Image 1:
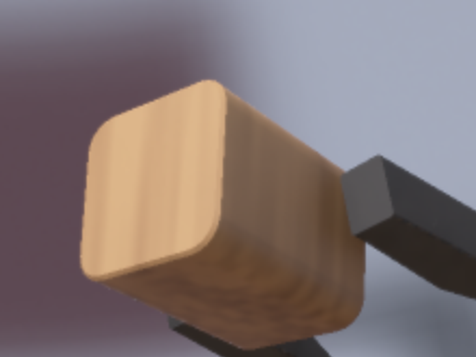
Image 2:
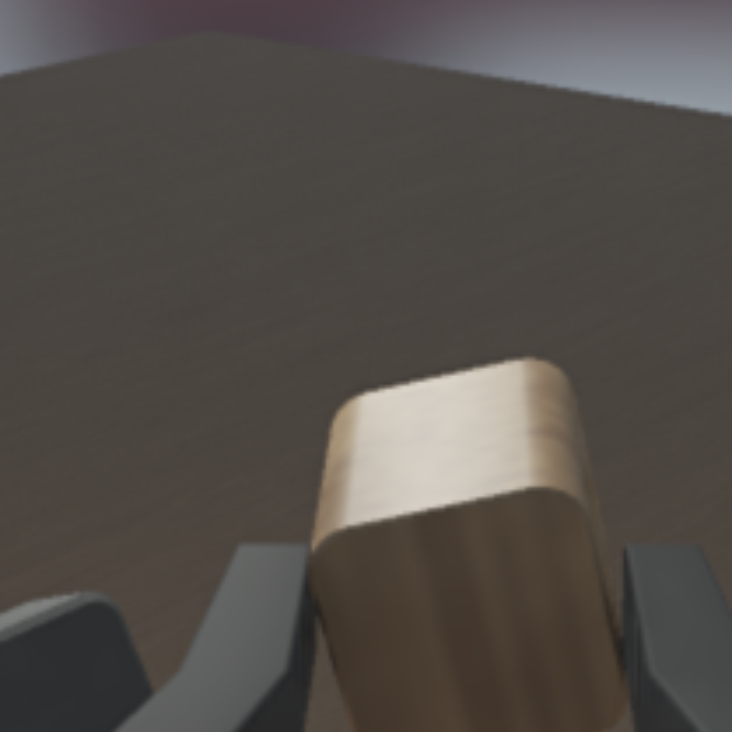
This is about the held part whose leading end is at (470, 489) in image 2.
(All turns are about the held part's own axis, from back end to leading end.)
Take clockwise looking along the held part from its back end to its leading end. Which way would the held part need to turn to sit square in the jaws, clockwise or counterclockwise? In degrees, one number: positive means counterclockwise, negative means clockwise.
-13
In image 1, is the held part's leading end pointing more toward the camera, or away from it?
toward
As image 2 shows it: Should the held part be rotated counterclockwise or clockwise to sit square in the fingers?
clockwise
